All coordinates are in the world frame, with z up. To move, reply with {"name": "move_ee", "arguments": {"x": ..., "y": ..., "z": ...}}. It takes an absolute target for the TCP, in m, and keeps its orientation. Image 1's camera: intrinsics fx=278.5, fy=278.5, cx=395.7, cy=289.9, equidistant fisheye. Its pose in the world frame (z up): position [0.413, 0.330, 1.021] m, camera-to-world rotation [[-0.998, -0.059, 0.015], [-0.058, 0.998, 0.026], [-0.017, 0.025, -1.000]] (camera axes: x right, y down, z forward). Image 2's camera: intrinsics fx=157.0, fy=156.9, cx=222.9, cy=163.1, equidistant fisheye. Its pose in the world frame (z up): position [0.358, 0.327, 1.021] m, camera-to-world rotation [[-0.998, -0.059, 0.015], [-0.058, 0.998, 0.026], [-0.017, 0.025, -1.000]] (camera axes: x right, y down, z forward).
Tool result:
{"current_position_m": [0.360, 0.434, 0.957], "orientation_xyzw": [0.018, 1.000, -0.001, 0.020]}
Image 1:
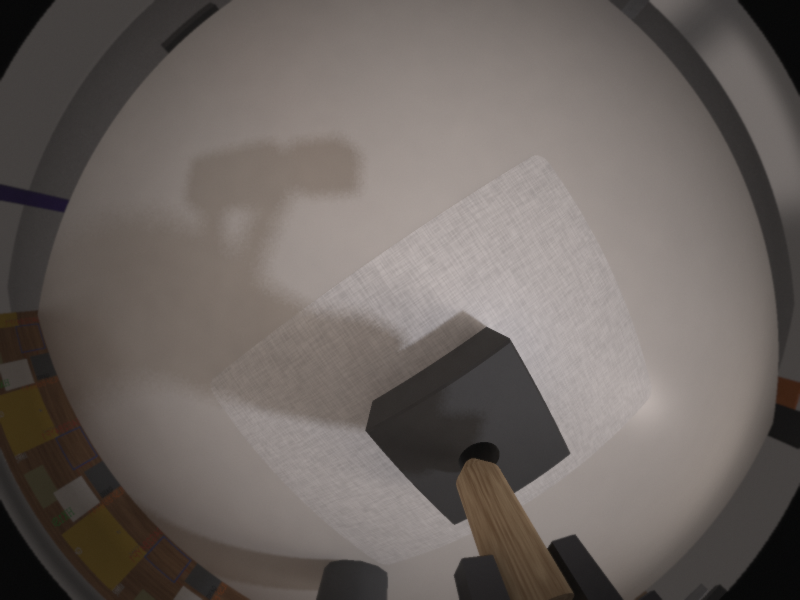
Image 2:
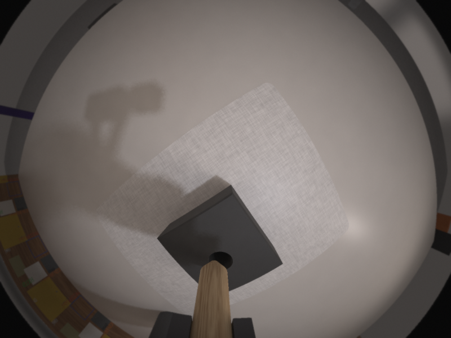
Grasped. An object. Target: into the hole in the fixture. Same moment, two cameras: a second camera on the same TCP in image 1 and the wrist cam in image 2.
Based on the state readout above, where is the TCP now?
[0.360, 0.434, 0.957]
